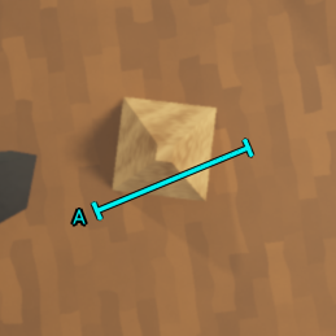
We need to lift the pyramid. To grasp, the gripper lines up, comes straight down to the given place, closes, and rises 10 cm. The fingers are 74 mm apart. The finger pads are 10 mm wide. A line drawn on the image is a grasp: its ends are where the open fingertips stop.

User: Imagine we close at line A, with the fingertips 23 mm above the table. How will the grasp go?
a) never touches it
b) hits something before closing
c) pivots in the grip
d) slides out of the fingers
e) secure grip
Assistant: d
